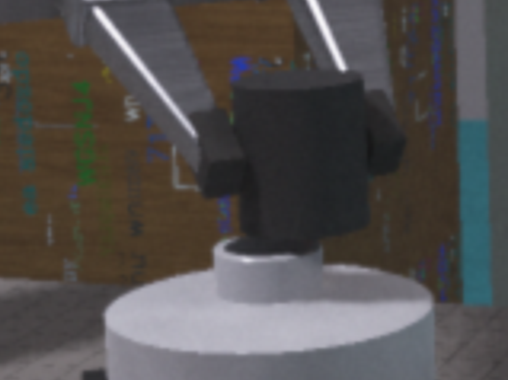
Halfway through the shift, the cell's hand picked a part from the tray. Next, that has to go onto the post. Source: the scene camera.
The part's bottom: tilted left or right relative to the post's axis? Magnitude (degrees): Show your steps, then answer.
Bottom at (305, 225)
30 mm back along its center line: (297, 80)
If it were straight, that would be at (299, 81)
The difference has a component of 2.5 px left
At about 4.96 px/mm, that's 2.5 / 4.96 = 0.5 mm
Its upper end leans asin(0.5 / 30) = 1° that way, so its bottom points right
=> right, 1°
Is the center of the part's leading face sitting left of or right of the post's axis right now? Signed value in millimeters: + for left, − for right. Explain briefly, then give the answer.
Bottom at (305, 225), post at (267, 245)
Gap along the axis ≈ 3.1 mm
Pushed straight on, it lands at (305, 240)
Its miss has a component of 38.3 px right
Scale that way ≈ 4.93 px/mm
Offset = 38.3 / 4.93 = 7.8 mm
=> -7.8
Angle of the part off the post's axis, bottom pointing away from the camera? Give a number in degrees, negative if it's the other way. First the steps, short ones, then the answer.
If it were straight, the part would be seen about 77° from end-on
It's seen about 78° from end-on
Its upper end leans 78 - 77 = 1° away from the camera, so its bottom points toward the camera
=> -1
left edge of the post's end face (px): (215, 248)
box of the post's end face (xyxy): [215, 233, 319, 258]
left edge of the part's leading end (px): (239, 229)
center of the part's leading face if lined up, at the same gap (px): (267, 230)
